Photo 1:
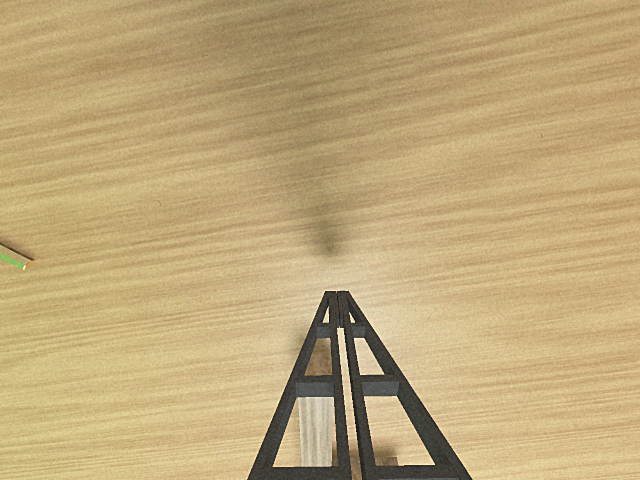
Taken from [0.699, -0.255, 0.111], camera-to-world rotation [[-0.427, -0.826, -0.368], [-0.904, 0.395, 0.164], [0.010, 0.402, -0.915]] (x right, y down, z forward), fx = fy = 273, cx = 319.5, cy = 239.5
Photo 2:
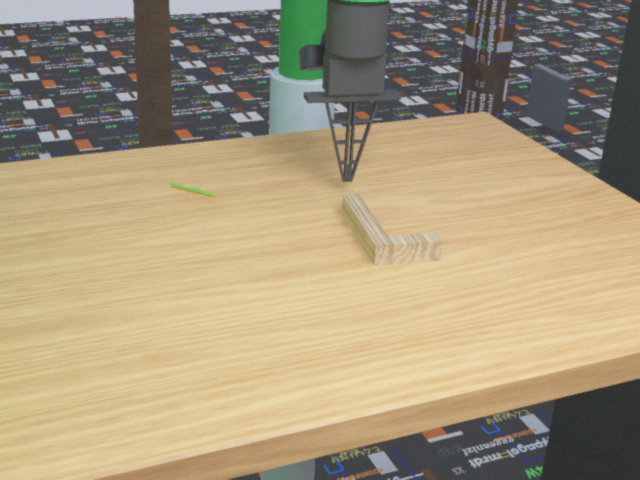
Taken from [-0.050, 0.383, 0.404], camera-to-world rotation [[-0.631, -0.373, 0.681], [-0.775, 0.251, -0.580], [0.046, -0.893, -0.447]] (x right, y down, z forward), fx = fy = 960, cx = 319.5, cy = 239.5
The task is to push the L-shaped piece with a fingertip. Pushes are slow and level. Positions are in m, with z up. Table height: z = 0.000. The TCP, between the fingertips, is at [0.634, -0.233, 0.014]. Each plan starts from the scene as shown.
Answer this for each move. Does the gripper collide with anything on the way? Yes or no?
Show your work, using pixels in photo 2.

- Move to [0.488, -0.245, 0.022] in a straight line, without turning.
Path of the gripper's tip: [347, 181] to [458, 221]
Height above the table: 0.014 m to 0.022 m
Nothing is in the way.
Answer: No

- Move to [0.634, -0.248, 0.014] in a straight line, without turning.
Path of the gripper's tip: [347, 181] to [358, 177]
Height above the table: 0.014 m to 0.014 m
Nothing is in the way.
Answer: No
